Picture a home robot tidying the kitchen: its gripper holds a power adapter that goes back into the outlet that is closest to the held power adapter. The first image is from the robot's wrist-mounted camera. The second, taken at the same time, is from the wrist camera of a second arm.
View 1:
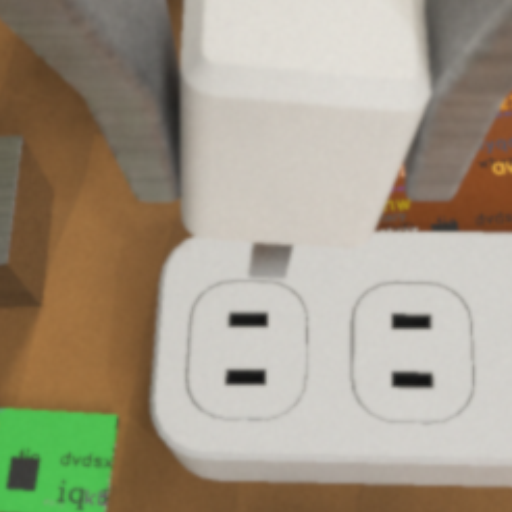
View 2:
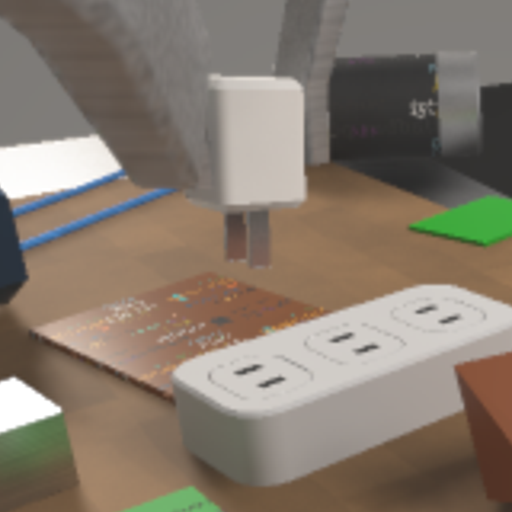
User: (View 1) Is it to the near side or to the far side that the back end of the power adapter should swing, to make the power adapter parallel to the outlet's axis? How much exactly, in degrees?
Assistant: near side, 2°
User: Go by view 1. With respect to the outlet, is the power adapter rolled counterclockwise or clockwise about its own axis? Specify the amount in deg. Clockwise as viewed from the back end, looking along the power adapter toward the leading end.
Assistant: counterclockwise, 1°
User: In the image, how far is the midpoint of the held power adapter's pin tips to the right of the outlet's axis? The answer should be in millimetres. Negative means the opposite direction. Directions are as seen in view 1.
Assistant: 6.9
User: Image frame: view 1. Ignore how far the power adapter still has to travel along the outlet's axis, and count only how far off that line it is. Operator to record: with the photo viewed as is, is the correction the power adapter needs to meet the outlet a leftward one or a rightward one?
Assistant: Leftward
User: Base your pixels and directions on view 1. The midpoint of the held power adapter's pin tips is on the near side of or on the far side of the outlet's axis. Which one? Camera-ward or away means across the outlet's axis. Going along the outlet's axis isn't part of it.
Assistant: far side
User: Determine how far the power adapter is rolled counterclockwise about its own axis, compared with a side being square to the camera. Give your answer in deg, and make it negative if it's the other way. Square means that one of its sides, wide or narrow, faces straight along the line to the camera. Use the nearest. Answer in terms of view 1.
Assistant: 8
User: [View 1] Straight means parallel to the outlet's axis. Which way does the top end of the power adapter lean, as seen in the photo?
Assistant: Right
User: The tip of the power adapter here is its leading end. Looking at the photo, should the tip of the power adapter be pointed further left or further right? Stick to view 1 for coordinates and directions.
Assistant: It should be pointed further right.
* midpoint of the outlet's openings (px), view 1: (247, 348)
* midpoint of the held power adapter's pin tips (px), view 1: (266, 242)
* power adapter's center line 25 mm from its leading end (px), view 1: (283, 150)
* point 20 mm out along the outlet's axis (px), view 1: (238, 309)
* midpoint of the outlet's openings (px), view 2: (260, 375)
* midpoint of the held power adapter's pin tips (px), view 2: (247, 264)
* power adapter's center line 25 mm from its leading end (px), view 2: (244, 175)
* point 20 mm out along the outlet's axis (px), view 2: (250, 311)
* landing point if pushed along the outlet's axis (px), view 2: (262, 362)
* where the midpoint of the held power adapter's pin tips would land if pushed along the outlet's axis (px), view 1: (275, 313)
